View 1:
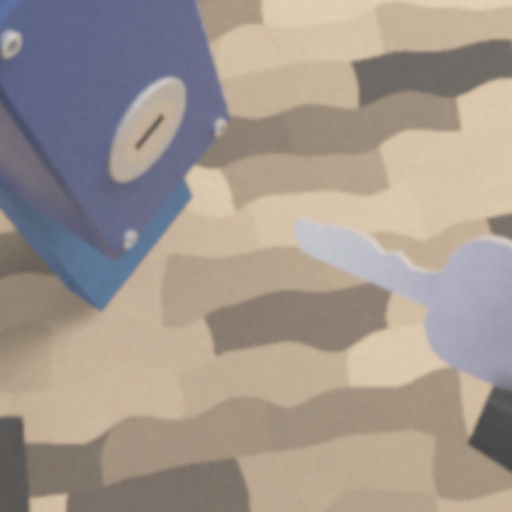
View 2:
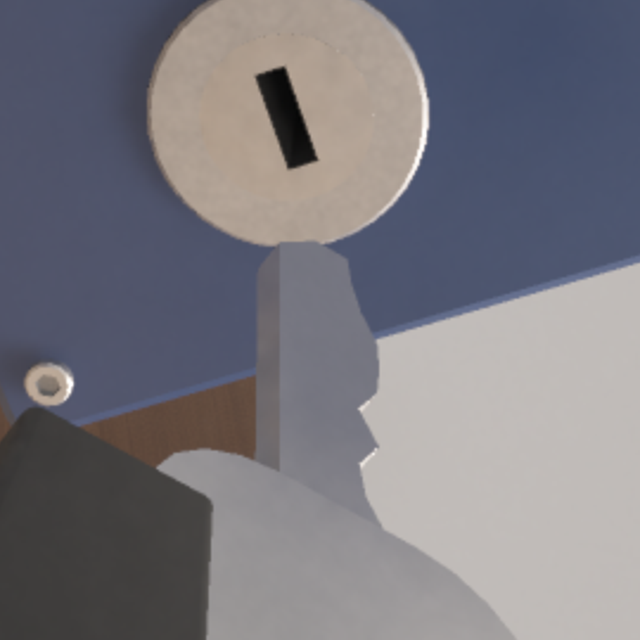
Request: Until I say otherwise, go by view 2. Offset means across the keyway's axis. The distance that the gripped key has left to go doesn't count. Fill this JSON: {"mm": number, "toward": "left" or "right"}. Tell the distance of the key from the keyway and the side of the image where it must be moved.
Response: {"mm": 3.8, "toward": "left"}
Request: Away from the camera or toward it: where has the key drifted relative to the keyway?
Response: Toward it
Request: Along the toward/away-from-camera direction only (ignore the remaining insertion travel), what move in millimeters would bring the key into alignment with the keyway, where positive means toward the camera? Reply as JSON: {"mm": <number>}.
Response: {"mm": -2.0}
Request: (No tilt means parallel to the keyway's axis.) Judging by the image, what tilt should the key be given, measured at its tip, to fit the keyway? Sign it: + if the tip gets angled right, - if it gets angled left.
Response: 4°
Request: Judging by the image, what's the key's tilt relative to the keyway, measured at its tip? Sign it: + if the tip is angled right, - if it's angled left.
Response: -4°
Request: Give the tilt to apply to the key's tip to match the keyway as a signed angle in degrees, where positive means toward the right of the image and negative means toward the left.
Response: +4°
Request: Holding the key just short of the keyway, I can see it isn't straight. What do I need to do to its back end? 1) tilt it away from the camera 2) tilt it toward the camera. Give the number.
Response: 2
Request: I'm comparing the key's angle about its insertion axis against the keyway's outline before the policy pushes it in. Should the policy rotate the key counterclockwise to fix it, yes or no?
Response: No.
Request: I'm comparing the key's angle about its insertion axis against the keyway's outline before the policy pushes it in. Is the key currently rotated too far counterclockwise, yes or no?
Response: Yes.
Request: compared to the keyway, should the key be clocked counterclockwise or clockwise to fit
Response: clockwise
